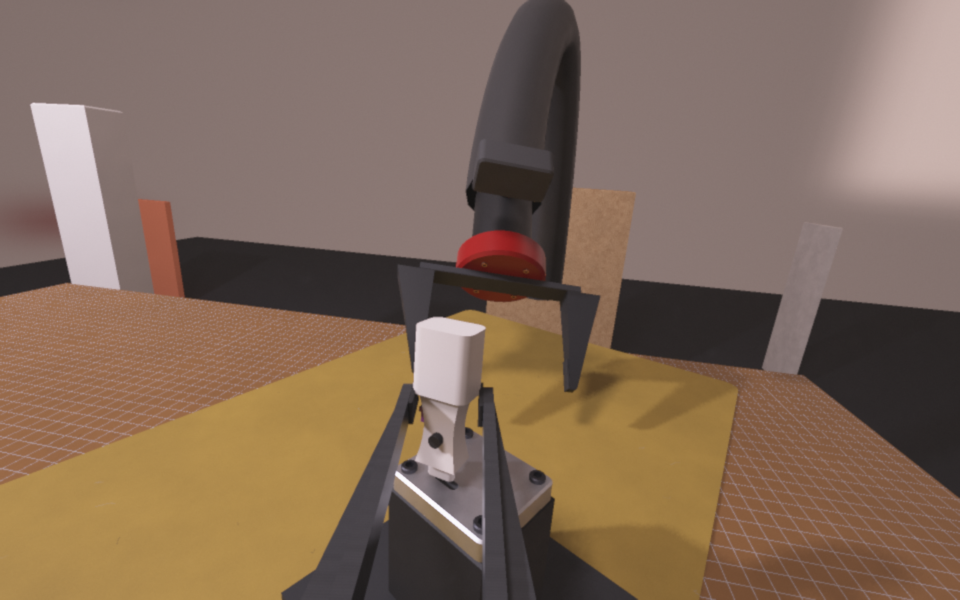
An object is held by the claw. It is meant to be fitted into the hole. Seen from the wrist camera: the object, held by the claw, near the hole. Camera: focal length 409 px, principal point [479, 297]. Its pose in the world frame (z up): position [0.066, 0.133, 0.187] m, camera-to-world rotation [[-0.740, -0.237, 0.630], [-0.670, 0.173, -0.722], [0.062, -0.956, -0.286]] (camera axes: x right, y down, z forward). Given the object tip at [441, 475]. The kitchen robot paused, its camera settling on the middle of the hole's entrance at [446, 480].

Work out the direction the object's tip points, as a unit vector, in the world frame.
[-0.05, 0.08, -1.00]
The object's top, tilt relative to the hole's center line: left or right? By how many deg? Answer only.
right, 1°
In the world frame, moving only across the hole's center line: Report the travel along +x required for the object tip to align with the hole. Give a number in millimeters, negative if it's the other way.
-1.4
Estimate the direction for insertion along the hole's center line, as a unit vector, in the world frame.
[0.00, 0.00, -1.00]
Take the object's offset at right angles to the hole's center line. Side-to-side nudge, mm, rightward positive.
2.1 mm
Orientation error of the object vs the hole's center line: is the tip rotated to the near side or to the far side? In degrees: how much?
near side, 5°
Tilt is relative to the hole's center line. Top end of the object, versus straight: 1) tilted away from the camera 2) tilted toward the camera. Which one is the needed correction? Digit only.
2
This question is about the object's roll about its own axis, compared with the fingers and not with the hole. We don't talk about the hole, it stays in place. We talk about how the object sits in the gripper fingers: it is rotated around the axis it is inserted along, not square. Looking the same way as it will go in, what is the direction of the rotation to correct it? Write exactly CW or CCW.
CCW
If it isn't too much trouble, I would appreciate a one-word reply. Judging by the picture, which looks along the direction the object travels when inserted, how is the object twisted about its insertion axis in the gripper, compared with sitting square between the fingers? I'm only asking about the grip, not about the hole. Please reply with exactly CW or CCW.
CW
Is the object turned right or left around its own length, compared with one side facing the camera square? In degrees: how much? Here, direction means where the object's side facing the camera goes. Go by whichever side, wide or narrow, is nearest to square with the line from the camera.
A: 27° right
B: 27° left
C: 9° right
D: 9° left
B
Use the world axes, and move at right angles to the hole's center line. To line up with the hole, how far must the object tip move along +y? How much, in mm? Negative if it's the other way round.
-1.5
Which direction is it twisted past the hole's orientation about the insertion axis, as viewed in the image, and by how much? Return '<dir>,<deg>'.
counterclockwise,17
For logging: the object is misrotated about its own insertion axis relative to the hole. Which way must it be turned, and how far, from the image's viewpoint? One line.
clockwise 17 degrees
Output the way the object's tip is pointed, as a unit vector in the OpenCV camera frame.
[-0.08, 0.98, 0.20]
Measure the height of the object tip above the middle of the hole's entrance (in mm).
2.5 mm
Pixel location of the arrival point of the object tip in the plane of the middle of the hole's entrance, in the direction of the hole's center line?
[441, 480]
